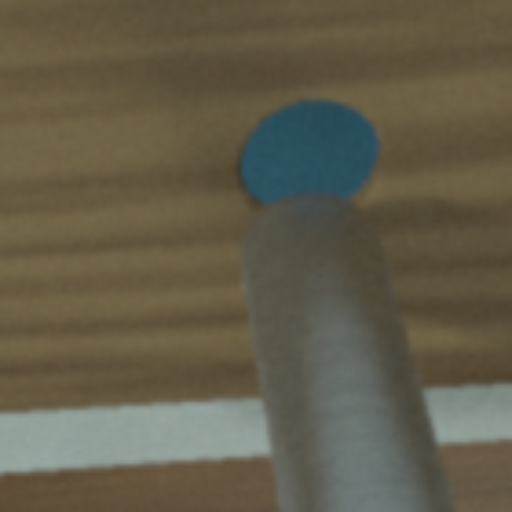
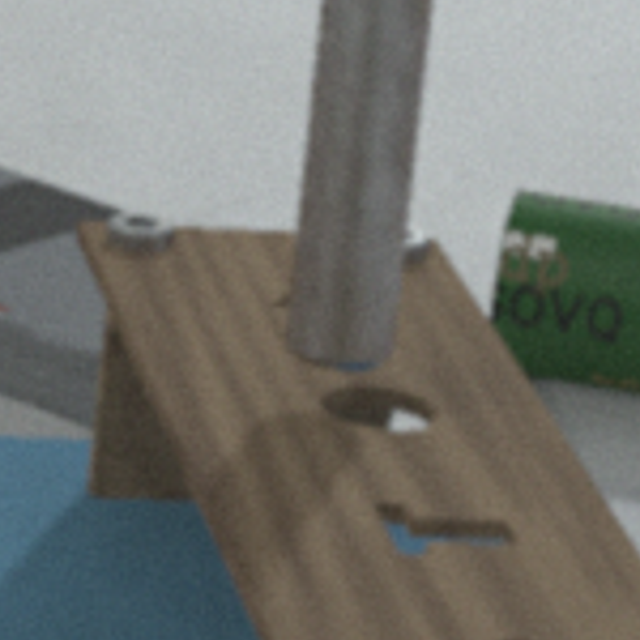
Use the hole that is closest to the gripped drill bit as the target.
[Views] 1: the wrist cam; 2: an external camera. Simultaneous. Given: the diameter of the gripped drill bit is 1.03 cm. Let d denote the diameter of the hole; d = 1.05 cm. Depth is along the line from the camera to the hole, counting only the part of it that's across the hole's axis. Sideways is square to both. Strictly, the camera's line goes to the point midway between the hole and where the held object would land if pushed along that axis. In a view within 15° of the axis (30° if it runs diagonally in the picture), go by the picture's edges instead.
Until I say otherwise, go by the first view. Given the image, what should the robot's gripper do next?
Swing the gripped drill bit's rear end 4° to the right, pivoting on its leading end. Shift the gripped drill bit 2.4 mm to the right and 3.9 mm toward the viewer. Then push it straight in.
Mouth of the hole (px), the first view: (312, 164)
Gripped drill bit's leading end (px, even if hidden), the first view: (308, 245)
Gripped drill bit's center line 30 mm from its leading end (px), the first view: (360, 481)
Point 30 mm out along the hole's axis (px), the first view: (397, 383)
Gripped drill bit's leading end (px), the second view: (337, 358)
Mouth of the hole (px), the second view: (380, 408)
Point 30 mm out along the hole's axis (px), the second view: (418, 105)
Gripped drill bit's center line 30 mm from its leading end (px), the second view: (372, 47)
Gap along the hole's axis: 4.4 mm
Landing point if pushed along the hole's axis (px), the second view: (331, 402)
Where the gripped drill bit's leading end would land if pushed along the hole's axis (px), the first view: (298, 217)
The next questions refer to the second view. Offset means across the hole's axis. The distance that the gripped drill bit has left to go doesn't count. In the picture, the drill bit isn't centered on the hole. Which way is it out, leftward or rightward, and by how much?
Leftward, 4.6 mm
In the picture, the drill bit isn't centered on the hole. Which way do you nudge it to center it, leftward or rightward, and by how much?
Rightward, 4.6 mm
